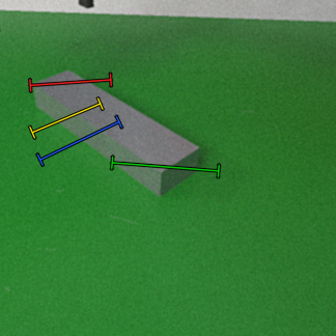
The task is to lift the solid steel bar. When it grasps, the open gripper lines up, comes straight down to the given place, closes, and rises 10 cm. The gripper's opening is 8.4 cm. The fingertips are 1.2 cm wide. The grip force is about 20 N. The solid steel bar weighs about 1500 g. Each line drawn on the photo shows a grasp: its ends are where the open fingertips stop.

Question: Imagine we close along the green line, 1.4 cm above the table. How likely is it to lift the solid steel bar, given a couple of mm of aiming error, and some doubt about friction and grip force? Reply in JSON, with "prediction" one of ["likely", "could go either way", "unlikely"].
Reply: {"prediction": "unlikely"}
